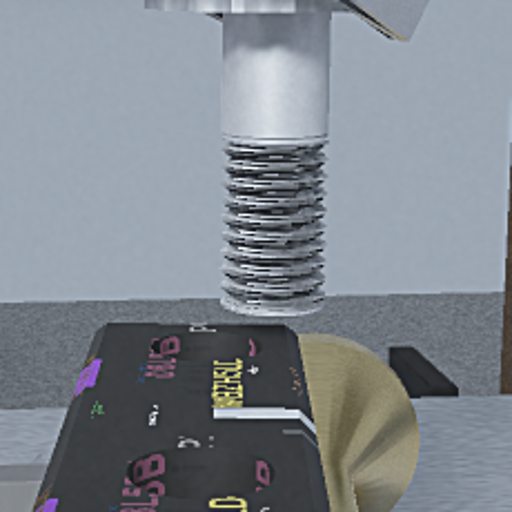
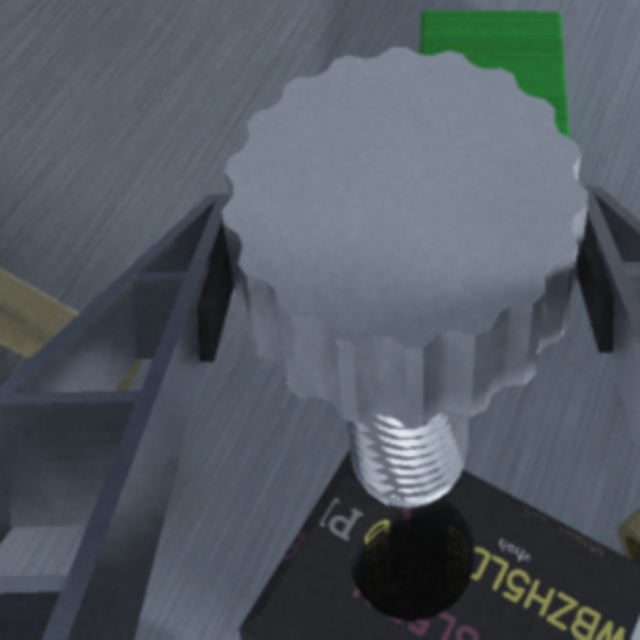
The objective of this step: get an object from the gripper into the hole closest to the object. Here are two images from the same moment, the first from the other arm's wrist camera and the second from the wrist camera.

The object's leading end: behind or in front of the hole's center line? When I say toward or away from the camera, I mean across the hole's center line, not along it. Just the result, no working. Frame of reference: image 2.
behind
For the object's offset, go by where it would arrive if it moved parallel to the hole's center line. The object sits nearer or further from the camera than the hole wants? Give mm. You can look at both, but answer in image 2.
Further, 11.5 mm.
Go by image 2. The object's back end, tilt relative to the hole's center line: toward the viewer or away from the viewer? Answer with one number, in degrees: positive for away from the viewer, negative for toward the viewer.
0
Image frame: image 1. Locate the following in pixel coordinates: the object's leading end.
[272, 306]
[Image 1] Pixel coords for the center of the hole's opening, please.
[207, 346]
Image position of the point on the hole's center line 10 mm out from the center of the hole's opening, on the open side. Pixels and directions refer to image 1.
[207, 279]
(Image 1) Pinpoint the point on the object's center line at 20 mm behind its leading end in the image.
[274, 174]
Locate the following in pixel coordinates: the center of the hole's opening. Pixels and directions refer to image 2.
[412, 553]
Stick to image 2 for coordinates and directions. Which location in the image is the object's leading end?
[408, 451]
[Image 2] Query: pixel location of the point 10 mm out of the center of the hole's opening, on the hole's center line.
[412, 519]
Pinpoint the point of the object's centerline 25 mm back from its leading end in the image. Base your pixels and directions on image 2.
[407, 353]
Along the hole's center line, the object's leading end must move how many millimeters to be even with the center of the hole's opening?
4.5 mm
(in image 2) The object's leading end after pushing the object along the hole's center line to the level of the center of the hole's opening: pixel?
[408, 467]
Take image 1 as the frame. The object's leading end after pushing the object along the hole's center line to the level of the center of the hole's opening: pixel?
[271, 335]
